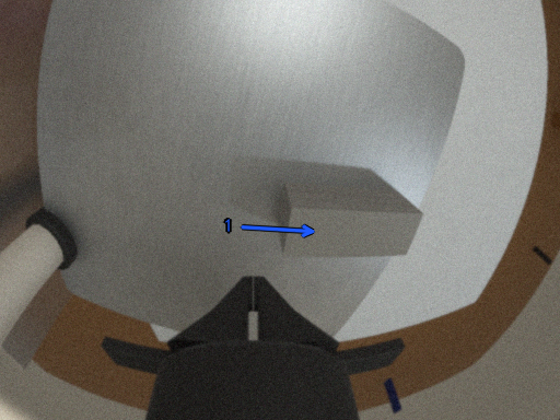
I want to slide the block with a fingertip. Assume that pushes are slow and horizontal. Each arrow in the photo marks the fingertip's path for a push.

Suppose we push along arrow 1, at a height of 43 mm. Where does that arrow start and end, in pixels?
From [242, 227] to [312, 231]

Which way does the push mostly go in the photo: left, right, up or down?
right

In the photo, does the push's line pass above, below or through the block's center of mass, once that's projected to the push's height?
Through it

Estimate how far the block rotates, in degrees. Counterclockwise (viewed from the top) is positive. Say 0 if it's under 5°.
0
